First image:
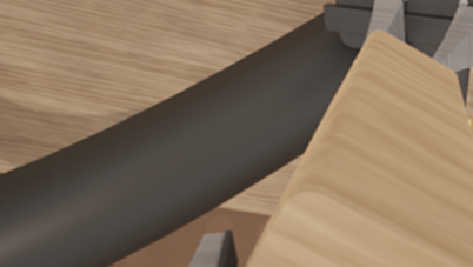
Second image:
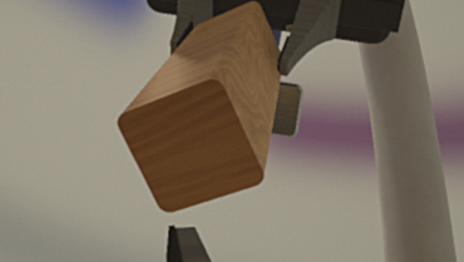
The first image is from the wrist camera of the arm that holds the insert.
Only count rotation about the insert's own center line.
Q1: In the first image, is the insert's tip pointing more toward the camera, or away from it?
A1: away
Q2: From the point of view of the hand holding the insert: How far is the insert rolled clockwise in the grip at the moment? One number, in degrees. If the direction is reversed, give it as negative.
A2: 30
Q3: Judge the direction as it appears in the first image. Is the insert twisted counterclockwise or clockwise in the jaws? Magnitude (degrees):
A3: 30° clockwise
